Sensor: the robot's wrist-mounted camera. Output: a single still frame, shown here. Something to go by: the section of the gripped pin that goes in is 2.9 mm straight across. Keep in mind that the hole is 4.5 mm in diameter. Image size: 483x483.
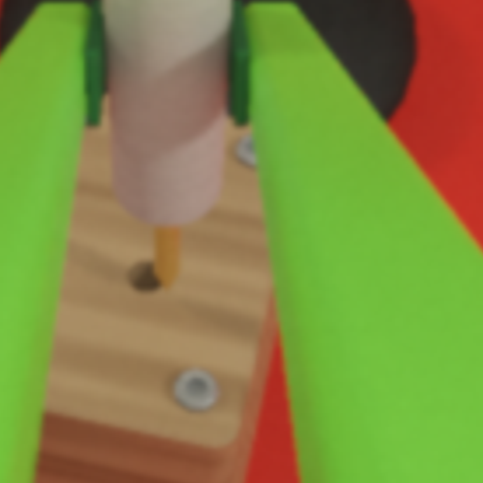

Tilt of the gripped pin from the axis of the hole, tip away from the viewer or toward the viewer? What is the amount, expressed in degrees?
0.0°
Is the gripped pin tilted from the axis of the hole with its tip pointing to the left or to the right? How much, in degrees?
0.0°
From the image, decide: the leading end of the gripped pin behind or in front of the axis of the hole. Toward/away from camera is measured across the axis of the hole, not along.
in front
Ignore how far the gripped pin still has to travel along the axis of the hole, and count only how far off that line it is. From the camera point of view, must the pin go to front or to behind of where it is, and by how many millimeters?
To behind, 2.6 mm
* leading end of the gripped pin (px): (167, 289)
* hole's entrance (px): (146, 276)
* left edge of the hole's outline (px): (127, 276)
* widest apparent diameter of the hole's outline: 38 px
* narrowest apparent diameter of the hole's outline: 32 px
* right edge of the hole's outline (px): (165, 276)
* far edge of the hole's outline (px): (146, 260)
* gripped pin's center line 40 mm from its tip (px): (167, 66)
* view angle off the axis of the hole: 31.8°
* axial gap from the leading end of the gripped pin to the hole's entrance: 1.3 mm
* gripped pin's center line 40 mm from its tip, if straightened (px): (167, 66)
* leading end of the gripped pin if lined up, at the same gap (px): (146, 270)
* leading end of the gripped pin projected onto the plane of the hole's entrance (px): (167, 295)
